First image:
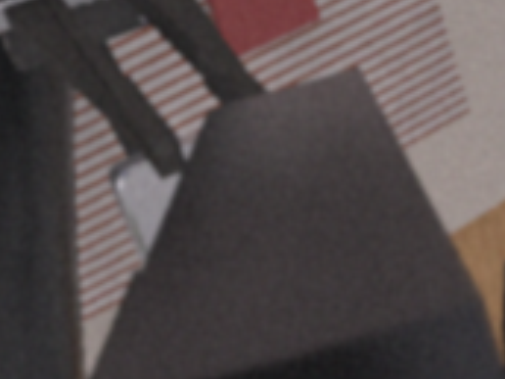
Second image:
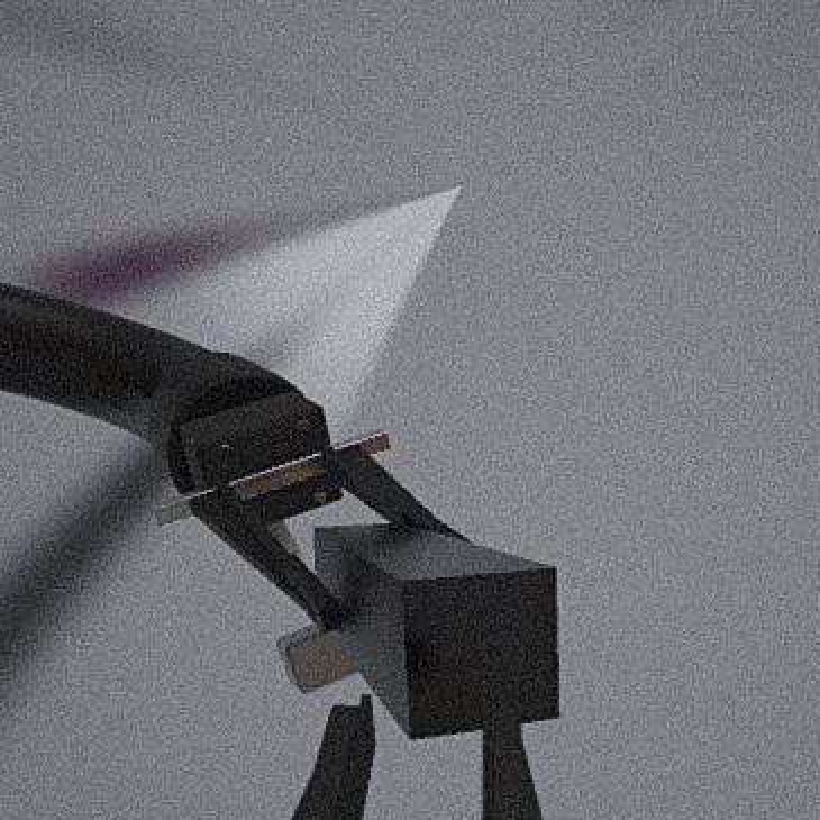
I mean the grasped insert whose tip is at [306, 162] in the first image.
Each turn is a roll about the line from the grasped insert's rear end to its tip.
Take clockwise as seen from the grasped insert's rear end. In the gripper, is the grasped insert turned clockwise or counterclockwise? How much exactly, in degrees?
15.8° counterclockwise
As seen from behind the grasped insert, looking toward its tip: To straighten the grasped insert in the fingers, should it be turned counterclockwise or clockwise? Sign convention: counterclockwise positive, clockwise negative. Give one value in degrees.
-15.8
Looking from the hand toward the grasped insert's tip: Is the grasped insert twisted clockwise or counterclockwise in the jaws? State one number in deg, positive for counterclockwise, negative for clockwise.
+15.8
